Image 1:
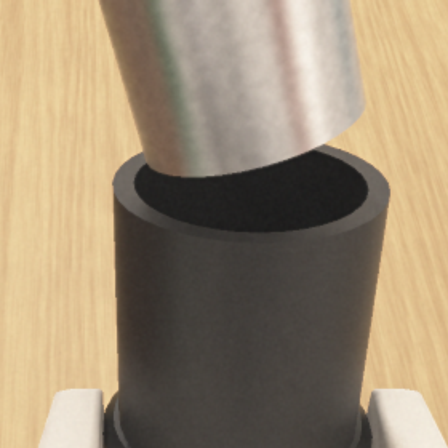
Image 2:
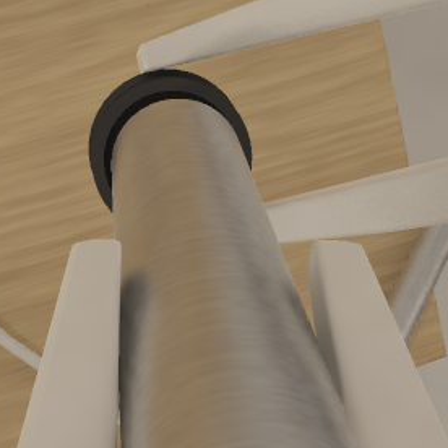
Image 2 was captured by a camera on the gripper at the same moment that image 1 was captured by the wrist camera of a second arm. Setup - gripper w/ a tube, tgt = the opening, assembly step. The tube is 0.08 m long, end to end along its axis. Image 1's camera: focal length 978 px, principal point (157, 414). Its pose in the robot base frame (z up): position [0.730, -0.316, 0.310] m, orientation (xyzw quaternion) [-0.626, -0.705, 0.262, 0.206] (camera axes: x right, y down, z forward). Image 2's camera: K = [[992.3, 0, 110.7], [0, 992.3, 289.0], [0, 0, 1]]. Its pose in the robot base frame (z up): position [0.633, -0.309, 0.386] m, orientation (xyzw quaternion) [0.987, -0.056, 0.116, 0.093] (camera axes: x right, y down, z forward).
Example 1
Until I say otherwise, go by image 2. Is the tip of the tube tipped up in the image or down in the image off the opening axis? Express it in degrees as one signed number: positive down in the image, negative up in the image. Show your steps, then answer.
Tip at (176, 162)
50 mm back along its center line: (220, 378)
If it were straight, that would be at (201, 211)
The difference has a component of 171.3 px down in the image
At about 12.78 px/mm, that's 171.3 / 12.78 = 13.4 mm
Its back end leans asin(13.4 / 50) = 16° that way, so its tip points up in the image
So: -16
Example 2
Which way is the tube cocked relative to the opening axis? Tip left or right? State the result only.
left
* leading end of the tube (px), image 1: (252, 126)
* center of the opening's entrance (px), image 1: (250, 182)
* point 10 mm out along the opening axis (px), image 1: (258, 43)
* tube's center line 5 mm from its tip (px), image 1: (237, 57)
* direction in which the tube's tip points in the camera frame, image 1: [0.27, 0.79, 0.54]
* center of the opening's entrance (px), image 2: (171, 159)
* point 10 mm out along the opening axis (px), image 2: (174, 165)
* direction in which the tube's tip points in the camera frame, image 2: [-0.01, -0.45, 0.89]
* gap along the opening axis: 4.4 mm
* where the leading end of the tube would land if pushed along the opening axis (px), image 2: (175, 159)
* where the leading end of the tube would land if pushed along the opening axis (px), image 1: (249, 184)
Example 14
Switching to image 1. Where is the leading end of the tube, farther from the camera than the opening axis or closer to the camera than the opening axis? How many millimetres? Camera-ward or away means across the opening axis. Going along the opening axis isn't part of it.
0.4 mm closer
